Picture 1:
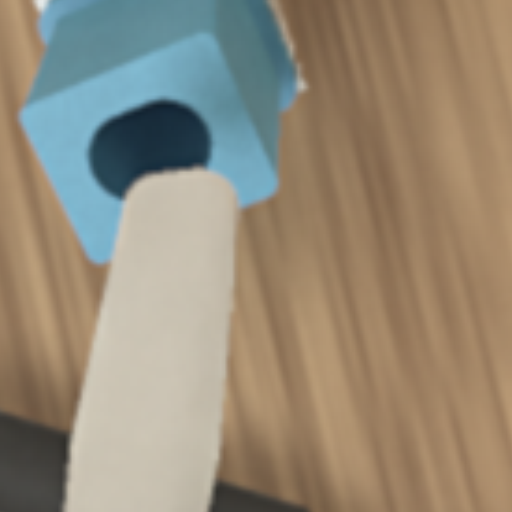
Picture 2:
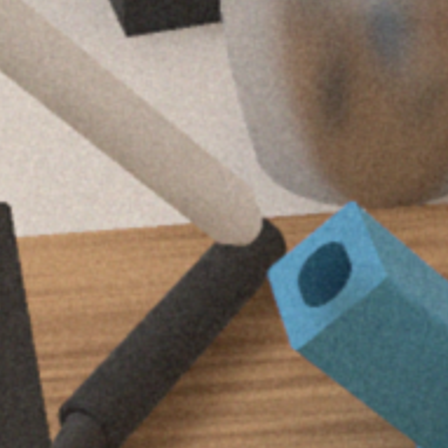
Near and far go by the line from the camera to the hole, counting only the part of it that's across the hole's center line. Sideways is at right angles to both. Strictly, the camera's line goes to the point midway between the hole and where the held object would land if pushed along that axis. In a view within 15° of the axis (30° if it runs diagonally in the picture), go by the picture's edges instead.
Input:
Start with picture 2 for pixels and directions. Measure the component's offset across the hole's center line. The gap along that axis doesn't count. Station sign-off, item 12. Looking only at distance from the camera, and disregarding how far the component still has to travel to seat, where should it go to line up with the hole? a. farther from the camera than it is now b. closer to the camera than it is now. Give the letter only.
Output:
a
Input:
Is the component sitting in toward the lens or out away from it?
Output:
in
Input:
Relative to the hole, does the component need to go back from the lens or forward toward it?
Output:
Back from the lens, 4.9 mm.
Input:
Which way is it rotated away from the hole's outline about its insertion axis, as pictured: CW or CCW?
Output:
CW
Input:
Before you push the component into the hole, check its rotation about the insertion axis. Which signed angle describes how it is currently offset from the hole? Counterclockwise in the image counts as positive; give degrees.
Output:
-15°
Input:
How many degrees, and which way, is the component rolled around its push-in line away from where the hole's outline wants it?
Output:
15° clockwise.
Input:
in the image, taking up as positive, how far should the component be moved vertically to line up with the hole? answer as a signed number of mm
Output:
+1.6 mm
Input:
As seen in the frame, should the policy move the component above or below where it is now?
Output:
Above
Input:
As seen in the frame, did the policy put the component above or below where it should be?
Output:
Below
